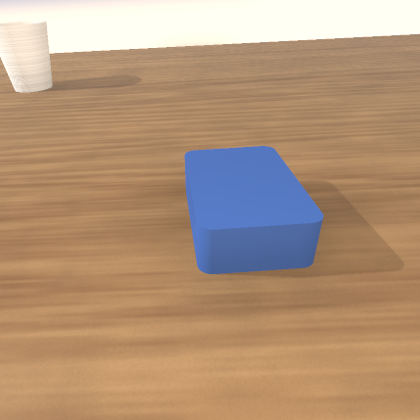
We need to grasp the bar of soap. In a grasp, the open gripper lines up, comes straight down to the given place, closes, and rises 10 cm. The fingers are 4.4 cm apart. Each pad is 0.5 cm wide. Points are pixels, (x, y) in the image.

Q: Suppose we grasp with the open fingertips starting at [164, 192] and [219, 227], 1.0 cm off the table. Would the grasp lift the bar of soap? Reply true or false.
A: false
